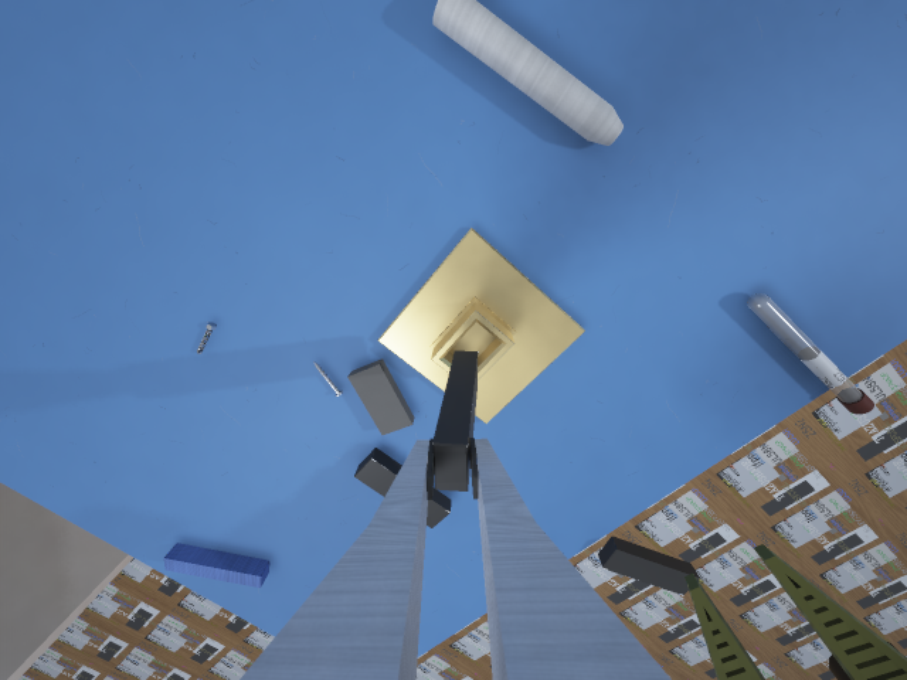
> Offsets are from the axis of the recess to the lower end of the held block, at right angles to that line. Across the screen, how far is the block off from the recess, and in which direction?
3 mm to the left

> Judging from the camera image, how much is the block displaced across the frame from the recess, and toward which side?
3 mm toward the left

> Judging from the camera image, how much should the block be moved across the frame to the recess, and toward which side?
3 mm toward the right

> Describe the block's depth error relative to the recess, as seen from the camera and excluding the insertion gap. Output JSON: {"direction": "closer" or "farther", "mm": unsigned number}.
{"direction": "farther", "mm": 4}

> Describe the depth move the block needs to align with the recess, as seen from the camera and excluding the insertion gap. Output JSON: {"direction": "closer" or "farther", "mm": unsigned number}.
{"direction": "closer", "mm": 4}

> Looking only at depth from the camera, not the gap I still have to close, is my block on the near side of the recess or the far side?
It's on the far side.

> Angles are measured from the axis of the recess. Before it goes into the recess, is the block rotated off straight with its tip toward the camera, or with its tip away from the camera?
It's rotated with its tip toward the camera.

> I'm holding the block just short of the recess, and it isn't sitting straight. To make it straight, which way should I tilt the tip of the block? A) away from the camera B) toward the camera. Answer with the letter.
A

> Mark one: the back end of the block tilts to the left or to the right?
left

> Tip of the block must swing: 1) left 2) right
1

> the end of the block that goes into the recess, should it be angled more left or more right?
left

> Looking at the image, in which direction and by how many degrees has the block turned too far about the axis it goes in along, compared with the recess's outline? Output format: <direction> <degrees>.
counterclockwise 41

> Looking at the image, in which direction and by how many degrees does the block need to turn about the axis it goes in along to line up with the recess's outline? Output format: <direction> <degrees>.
clockwise 41
